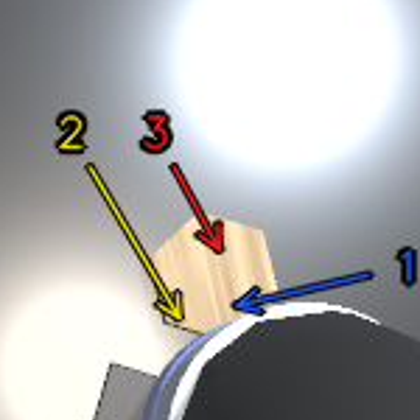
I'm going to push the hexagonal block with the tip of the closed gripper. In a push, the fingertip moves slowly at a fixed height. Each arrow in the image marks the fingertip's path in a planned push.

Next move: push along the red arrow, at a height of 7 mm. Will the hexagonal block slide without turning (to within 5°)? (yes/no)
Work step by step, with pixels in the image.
The push goes from [173, 166] to [218, 249].
In the image, it goes mostly down.
The center of mass is at [212, 277].
The push's line passes right of the center of mass.
Pushing down, right of the center of mass, turns it clockwise.
Answer: no
